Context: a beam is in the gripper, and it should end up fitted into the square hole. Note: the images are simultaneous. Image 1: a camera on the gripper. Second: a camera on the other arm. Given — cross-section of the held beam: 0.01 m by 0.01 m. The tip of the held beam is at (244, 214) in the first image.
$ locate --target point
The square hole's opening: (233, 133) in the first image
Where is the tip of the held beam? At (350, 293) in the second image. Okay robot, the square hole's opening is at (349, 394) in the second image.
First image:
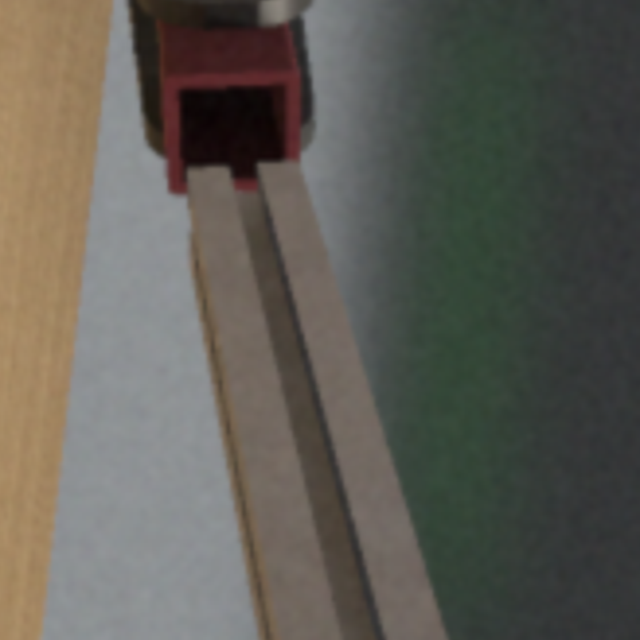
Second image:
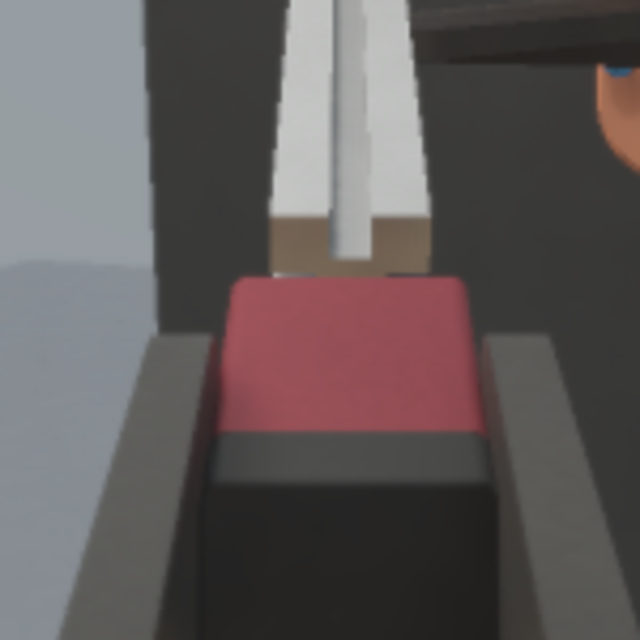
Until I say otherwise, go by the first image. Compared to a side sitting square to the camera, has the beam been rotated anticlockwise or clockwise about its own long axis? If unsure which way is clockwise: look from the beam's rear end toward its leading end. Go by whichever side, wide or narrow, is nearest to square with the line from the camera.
clockwise

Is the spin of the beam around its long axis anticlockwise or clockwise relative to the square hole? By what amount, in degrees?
0 degrees
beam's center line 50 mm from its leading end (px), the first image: (330, 567)
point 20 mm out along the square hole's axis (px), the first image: (246, 234)
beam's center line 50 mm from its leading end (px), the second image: (347, 61)
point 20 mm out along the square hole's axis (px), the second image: (349, 273)
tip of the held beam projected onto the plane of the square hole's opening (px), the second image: (350, 394)
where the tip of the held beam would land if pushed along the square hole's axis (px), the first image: (233, 133)

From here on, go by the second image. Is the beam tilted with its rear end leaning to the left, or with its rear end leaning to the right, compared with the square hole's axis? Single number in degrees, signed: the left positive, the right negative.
0

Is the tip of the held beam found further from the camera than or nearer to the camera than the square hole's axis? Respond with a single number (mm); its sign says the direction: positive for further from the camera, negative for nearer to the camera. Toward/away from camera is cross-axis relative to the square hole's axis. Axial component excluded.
0.0
